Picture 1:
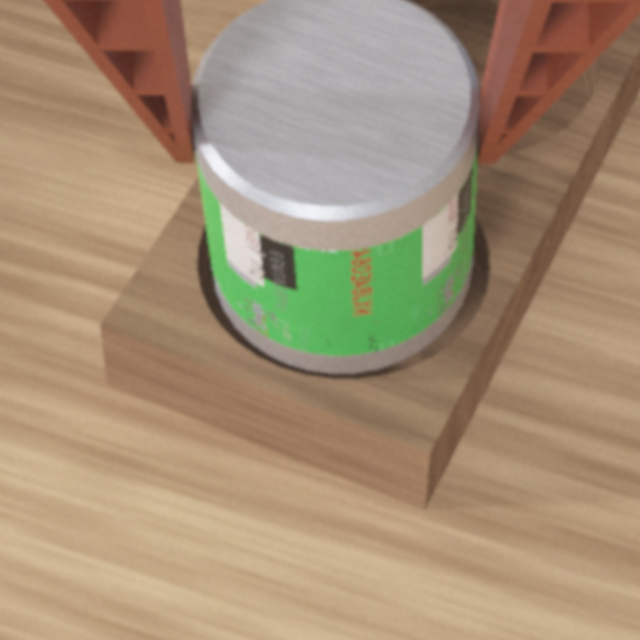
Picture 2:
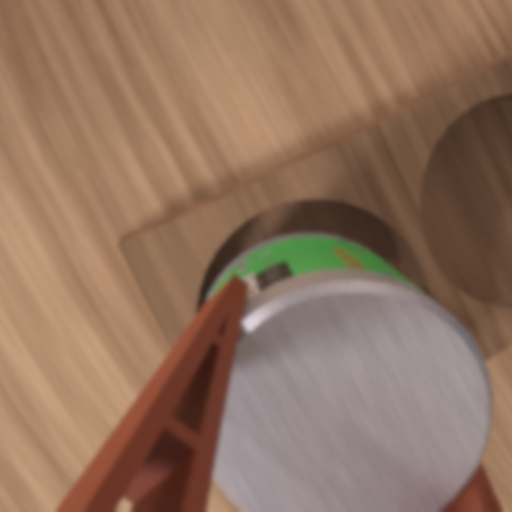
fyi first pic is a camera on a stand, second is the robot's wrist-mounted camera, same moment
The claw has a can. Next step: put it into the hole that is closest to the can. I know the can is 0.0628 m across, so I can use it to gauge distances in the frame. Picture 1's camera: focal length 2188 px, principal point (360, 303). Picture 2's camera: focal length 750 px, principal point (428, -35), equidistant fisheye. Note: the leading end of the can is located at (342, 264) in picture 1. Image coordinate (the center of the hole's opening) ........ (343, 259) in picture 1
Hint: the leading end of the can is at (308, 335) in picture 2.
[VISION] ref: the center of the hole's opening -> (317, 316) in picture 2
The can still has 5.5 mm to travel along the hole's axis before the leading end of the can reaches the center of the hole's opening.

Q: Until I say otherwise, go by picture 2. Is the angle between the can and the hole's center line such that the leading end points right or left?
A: right

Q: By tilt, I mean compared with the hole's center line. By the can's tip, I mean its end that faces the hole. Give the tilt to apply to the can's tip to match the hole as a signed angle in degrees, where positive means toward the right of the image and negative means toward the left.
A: -6°

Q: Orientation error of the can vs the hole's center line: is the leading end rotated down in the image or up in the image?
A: up

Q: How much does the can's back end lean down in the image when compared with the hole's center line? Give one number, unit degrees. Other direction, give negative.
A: 3

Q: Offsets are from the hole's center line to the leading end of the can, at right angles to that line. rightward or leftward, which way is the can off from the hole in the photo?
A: leftward

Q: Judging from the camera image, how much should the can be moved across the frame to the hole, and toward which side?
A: 4 mm toward the right

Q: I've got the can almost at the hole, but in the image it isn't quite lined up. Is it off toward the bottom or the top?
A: bottom

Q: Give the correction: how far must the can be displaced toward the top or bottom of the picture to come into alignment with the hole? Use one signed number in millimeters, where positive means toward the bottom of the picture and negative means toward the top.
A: -4 mm
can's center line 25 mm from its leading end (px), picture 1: (339, 208)
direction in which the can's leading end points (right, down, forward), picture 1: [0.02, 0.51, 0.86]
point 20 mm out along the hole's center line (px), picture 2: (334, 330)
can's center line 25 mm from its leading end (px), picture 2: (320, 361)
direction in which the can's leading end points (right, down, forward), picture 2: [-0.27, 0.20, 0.94]
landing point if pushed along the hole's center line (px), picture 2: (304, 331)
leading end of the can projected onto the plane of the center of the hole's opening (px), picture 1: (342, 278)
